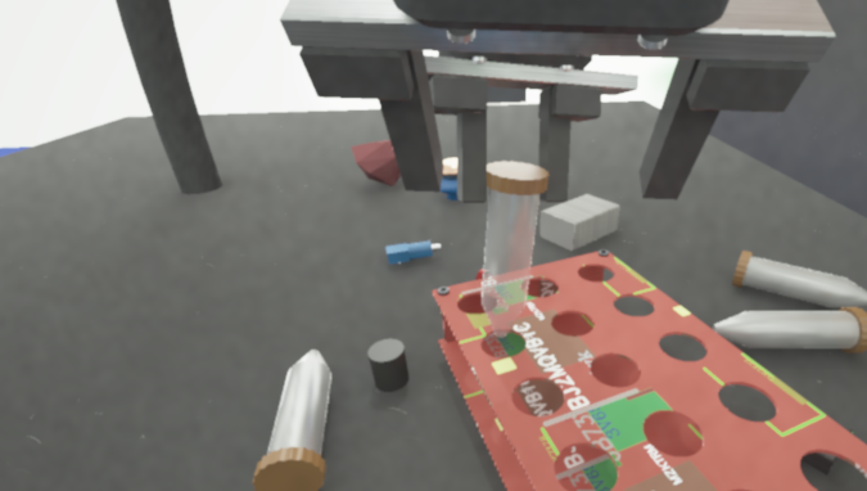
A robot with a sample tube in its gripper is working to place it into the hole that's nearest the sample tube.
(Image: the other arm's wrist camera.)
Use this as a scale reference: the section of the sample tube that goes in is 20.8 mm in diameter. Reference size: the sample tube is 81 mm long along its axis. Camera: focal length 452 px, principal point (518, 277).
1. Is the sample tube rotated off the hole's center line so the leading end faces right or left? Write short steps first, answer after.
Leading end at (500, 334)
50 mm back along its center line: (509, 240)
If it were straight, that would be at (496, 242)
The difference has a component of 13.7 px right
At about 2.31 px/mm, that's 13.7 / 2.31 = 5.9 mm
Its rear end leans asin(5.9 / 50) = 7° that way, so its leading end points left
So: Left

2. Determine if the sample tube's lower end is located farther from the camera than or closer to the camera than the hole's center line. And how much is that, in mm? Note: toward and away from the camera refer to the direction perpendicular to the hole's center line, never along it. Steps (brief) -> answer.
Leading end at (500, 334), hole at (503, 342)
Gap along the axis ≈ 0.6 mm
Pushed straight in, it lands at (500, 335)
Its miss has a component of 7.6 px farther from the camera
Scale that way ≈ 1.3 px/mm
Offset = 7.6 / 1.3 = 5.8 mm
So: Farther, 5.8 mm

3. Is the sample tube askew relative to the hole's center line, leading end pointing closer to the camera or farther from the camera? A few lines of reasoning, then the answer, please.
Leading end at (500, 334)
50 mm back along its center line: (509, 240)
If it were straight, that would be at (496, 242)
The difference has a component of 1.7 px farther from the camera
At about 1.03 px/mm, that's 1.7 / 1.03 = 1.7 mm
Its rear end leans asin(1.7 / 50) = 2° that way, so its leading end points closer to the camera
So: Closer

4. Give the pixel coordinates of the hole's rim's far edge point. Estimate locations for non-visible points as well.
(502, 328)

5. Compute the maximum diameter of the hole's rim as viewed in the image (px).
46 px

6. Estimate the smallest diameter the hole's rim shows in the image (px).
29 px

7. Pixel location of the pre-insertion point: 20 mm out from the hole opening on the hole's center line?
(502, 308)

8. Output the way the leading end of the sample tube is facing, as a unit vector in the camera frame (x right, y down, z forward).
[-0.10, 0.87, 0.48]

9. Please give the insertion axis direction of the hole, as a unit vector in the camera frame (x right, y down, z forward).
[0.01, 0.86, 0.51]

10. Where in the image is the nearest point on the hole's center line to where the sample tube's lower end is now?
(503, 341)
